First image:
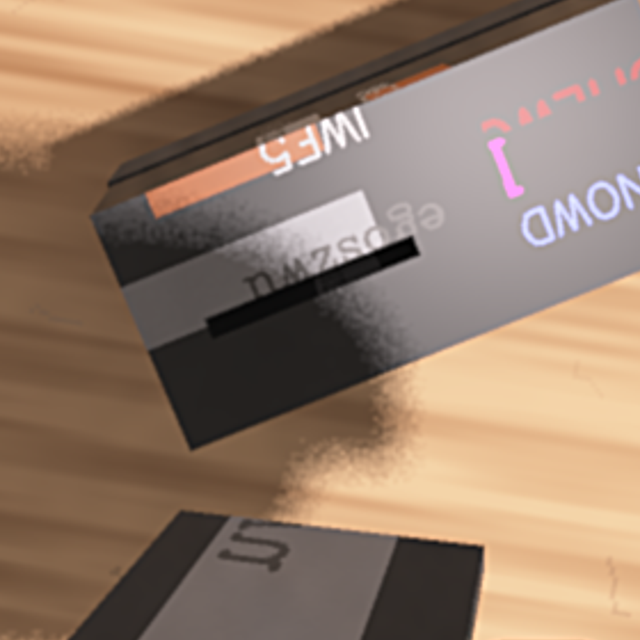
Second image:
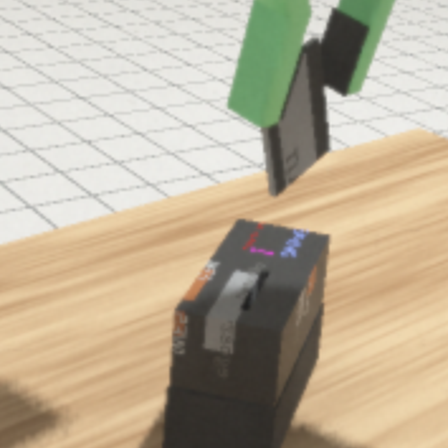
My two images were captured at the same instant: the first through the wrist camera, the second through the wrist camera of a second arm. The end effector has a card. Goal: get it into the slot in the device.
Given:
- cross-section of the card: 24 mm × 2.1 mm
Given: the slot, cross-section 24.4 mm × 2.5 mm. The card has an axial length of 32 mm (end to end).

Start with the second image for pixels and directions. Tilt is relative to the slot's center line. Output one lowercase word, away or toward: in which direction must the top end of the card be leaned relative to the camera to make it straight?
away
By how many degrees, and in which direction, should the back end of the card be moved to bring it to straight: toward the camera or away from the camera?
12°, away from the camera
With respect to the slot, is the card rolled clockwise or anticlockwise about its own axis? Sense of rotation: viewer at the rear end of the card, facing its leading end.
Clockwise
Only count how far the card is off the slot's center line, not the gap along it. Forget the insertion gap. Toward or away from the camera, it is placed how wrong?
Too much toward the camera
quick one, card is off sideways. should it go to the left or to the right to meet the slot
to the left
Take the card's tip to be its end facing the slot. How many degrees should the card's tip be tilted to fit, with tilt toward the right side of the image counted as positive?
-11°
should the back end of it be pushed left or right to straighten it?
right
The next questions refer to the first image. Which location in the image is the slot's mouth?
[312, 287]
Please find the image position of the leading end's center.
[327, 539]
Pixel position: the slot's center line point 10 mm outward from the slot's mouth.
[318, 310]
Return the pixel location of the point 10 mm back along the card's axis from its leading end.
[298, 595]
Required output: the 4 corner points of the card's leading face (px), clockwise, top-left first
[181, 508], [484, 544], [484, 571], [181, 534]
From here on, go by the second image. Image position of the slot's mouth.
[255, 289]
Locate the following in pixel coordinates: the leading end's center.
[300, 172]
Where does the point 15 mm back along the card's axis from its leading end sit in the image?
[295, 120]
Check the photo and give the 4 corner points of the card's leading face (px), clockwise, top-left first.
[269, 195], [324, 148], [331, 150], [276, 198]
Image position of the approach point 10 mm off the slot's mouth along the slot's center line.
[258, 255]
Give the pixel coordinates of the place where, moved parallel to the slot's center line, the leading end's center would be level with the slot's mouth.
[287, 305]
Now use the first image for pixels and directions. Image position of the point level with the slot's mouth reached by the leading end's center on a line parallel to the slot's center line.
[301, 387]
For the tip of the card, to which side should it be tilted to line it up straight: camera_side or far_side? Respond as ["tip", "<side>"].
["tip", "camera_side"]
